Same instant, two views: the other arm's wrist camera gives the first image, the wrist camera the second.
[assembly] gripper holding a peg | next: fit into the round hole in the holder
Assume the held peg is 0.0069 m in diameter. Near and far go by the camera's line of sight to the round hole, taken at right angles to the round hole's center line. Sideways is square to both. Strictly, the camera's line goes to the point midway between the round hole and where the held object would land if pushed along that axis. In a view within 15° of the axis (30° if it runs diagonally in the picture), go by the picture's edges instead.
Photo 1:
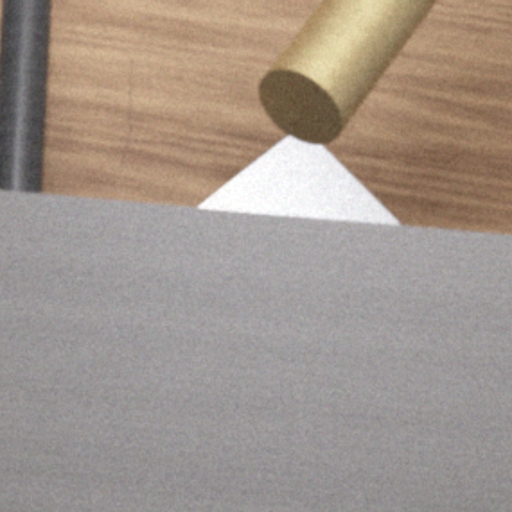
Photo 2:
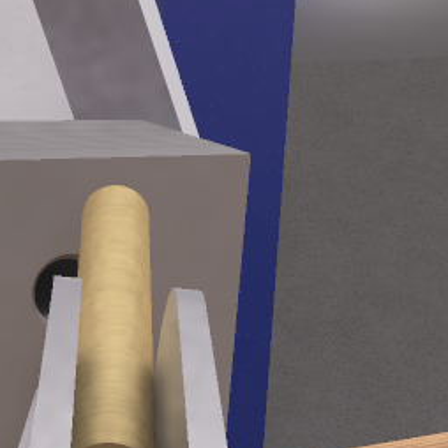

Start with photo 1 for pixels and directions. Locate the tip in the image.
x=300, y=107

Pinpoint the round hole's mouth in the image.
x=279, y=296

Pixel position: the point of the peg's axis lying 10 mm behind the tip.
x=364, y=22

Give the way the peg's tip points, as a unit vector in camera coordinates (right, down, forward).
[-0.50, 0.74, -0.44]

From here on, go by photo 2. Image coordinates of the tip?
x=115, y=216

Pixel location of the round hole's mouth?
x=67, y=292

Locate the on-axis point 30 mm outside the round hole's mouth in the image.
x=205, y=372

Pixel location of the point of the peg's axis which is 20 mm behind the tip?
x=113, y=303

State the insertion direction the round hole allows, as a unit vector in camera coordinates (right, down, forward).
[-0.45, -0.28, 0.85]

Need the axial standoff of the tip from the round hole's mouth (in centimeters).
1.0 cm

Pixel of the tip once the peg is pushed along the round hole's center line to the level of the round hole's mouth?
x=71, y=196

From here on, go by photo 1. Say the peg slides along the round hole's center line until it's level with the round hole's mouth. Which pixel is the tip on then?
x=290, y=240

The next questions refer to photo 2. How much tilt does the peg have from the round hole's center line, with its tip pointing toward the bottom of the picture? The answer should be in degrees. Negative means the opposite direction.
-23

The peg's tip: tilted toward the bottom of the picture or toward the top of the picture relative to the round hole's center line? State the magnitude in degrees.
up, 23°

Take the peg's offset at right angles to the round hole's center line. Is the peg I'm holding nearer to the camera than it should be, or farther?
It's nearer than it should be.

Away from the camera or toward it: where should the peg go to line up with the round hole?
Away from it

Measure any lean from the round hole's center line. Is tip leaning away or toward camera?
away

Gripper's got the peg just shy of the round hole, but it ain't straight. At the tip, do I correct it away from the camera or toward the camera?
Toward

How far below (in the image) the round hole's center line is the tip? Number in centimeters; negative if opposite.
-1.0

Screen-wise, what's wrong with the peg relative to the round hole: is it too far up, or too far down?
It's too far up on the screen.
